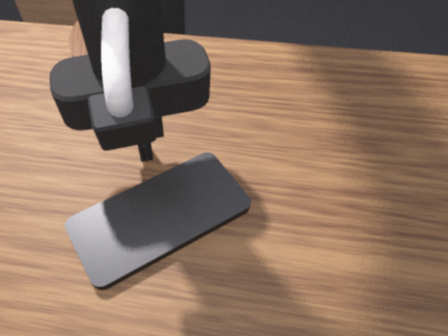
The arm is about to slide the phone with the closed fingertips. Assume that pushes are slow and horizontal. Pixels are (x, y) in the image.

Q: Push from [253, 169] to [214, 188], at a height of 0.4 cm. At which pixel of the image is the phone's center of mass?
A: [159, 215]

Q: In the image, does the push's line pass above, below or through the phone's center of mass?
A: Through it

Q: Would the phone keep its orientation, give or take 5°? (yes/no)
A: yes
